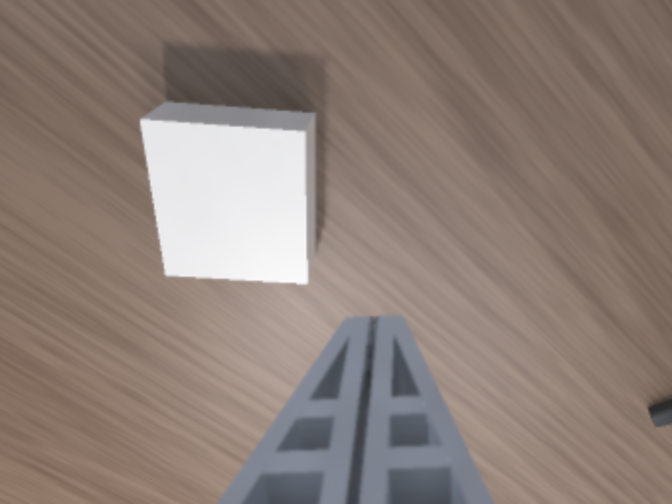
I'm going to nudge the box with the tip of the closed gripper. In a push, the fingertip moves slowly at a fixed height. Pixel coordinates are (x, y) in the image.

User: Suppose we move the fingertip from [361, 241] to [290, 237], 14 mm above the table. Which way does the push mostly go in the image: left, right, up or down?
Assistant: left

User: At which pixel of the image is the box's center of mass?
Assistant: [238, 195]

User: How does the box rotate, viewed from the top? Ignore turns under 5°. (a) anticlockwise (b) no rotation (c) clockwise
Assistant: c
